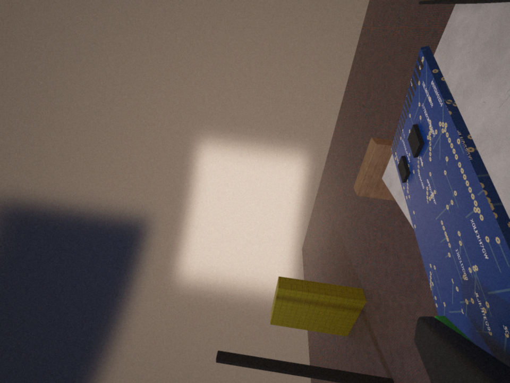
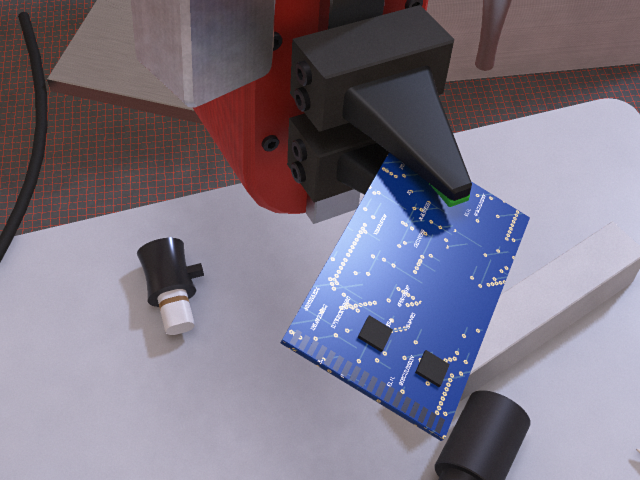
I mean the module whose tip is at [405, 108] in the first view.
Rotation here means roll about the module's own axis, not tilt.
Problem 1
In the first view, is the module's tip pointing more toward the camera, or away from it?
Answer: away

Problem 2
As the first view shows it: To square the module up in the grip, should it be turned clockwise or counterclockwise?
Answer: clockwise
